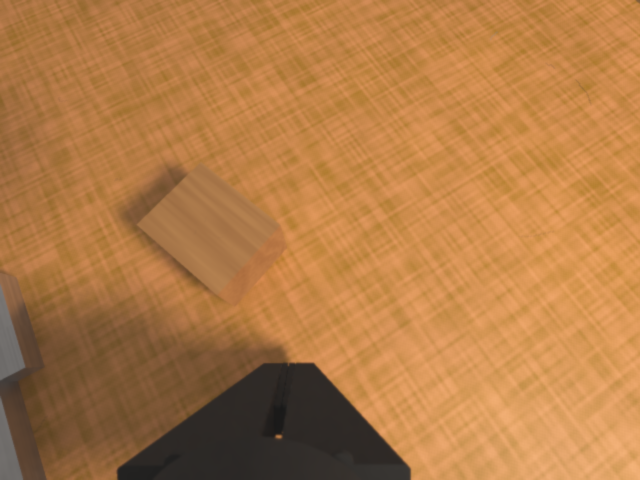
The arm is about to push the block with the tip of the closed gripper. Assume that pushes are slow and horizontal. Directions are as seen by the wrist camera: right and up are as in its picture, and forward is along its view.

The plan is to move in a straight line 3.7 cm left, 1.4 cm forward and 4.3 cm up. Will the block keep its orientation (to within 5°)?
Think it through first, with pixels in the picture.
The push goes from [289, 374] to [206, 263].
In the picture, it goes mostly up.
The center of mass is at [218, 237].
The push's line passes left of the center of mass.
Pushing up, left of the center of mass, turns it clockwise.
Answer: No.
